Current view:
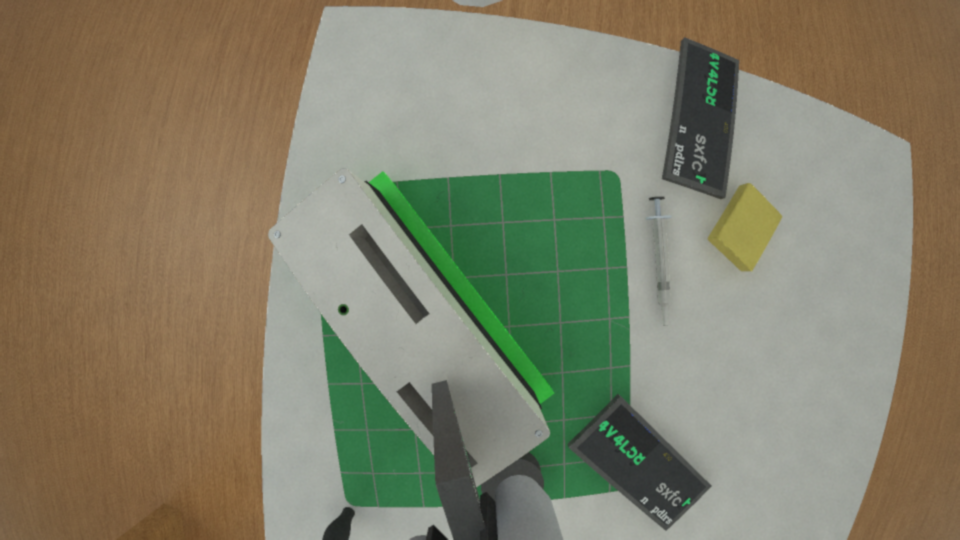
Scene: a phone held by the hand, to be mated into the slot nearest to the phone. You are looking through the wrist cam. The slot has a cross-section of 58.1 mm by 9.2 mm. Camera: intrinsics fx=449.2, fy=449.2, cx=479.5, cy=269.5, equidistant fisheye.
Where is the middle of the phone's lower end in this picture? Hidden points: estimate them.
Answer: (453, 432)
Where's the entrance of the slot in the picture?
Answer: (437, 428)
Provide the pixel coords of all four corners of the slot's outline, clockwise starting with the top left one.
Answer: (396, 391), (409, 381), (478, 463), (464, 472)
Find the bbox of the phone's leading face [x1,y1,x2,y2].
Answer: [431, 379, 473, 482]
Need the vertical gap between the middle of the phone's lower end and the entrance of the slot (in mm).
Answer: 2.1
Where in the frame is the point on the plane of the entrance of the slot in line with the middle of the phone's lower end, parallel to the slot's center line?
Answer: (453, 431)
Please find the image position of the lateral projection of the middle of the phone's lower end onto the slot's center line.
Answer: (437, 430)
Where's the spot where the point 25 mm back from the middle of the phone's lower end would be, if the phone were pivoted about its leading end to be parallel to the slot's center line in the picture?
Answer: (450, 451)
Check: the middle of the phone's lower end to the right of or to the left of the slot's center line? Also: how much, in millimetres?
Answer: 8.4 mm right
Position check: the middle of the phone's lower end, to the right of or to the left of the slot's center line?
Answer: right
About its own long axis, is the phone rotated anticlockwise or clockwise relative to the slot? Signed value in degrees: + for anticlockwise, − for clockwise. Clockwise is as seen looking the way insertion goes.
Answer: -24
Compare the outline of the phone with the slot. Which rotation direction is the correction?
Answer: Counterclockwise
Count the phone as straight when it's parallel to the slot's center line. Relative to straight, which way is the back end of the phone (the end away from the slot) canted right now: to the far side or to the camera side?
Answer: Camera side
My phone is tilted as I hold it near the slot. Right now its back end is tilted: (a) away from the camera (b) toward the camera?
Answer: b
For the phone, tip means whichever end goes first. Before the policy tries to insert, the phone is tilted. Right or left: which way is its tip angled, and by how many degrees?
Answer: Left, 5 degrees
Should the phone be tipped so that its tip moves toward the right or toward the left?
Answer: Its tip should move toward the right.
